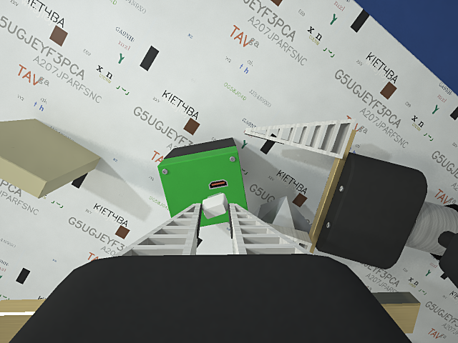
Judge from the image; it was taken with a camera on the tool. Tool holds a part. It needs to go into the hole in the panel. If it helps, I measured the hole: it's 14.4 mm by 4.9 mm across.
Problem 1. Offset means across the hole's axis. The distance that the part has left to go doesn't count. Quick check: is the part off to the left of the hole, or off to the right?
It's off to the left.
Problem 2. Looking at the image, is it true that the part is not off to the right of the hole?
Yes
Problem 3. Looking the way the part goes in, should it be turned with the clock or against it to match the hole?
With it
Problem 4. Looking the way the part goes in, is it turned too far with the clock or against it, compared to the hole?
Against it
